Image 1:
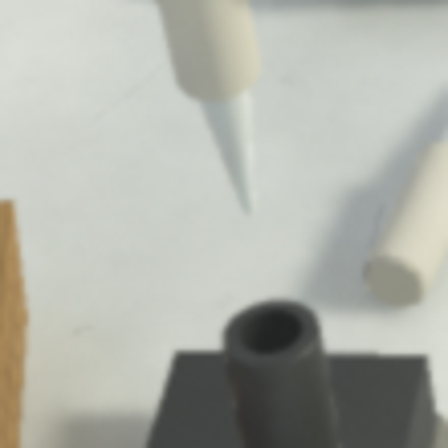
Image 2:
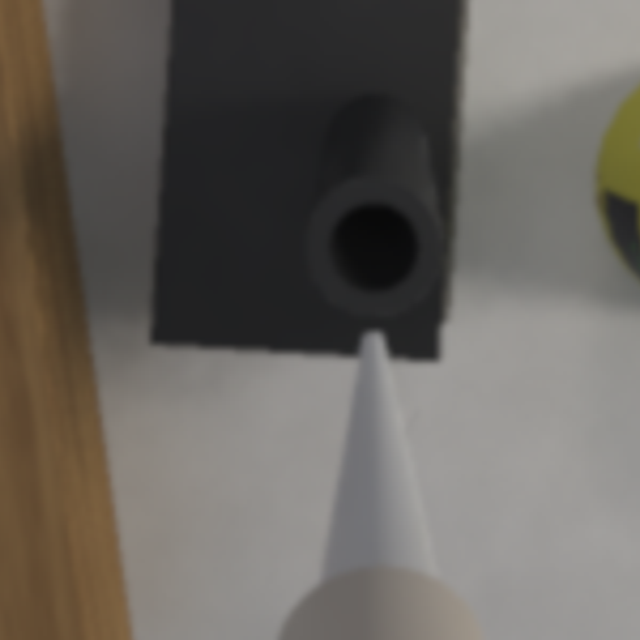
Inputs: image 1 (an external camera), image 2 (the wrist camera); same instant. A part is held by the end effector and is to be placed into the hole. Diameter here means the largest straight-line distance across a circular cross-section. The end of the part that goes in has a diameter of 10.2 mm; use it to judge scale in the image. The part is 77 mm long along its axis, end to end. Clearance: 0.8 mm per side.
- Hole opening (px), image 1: [270, 331]
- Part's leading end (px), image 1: [248, 209]
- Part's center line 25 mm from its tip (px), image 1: [228, 118]
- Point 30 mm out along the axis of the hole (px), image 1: [247, 206]
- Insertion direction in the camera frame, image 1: [0.07, 0.83, 0.56]
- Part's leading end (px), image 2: [372, 341]
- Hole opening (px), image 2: [374, 247]
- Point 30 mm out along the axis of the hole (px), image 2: [372, 344]
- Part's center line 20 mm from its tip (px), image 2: [376, 477]
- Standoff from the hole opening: 29.2 mm
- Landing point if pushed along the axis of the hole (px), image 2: [374, 247]
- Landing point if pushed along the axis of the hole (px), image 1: [270, 331]

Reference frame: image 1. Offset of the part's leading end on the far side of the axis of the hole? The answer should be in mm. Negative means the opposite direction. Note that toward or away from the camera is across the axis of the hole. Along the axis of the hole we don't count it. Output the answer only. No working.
0.0

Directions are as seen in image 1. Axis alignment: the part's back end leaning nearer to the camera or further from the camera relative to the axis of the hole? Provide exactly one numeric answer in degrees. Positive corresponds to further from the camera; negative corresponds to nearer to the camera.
-10.1

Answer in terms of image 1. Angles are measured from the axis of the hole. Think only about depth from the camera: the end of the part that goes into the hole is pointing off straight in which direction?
Away from the camera
